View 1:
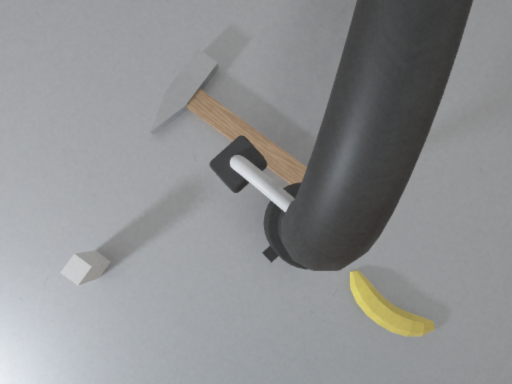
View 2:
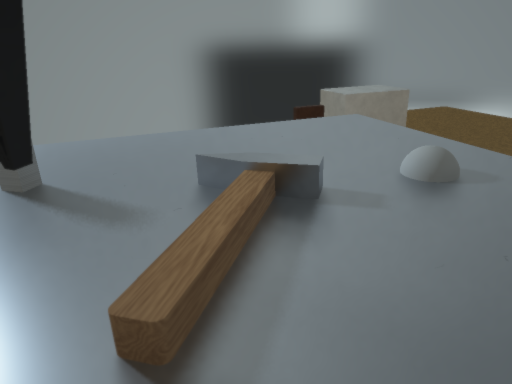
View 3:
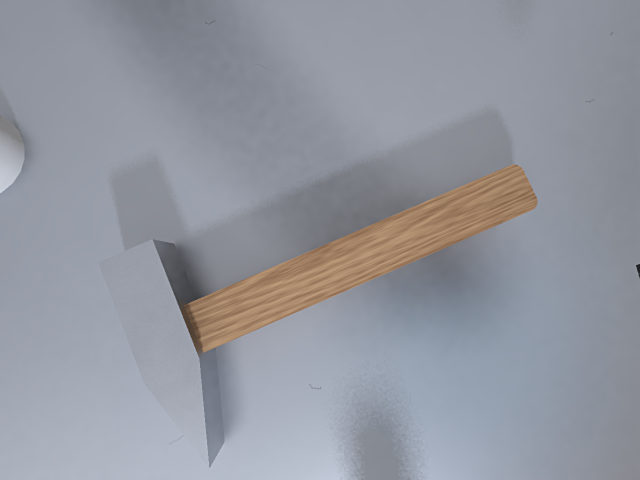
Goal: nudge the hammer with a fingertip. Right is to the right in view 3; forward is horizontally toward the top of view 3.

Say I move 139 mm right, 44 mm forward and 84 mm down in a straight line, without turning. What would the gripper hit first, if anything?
The banana
